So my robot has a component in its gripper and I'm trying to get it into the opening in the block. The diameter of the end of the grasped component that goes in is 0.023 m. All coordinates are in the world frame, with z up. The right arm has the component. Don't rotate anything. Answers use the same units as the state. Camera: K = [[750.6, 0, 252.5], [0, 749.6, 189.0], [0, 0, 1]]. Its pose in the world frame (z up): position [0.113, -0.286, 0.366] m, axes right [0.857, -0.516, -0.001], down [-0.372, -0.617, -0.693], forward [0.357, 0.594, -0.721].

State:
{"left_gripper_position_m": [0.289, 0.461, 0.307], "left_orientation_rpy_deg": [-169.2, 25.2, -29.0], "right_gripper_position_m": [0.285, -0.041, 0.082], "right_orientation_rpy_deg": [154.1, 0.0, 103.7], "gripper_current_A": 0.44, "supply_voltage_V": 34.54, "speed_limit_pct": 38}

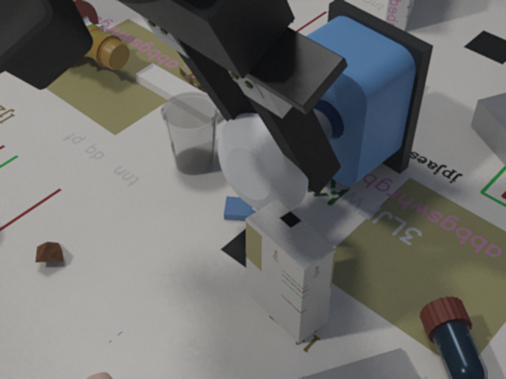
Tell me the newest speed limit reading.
38%
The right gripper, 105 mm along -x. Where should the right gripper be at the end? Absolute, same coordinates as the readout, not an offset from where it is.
[0.180, -0.041, 0.082]
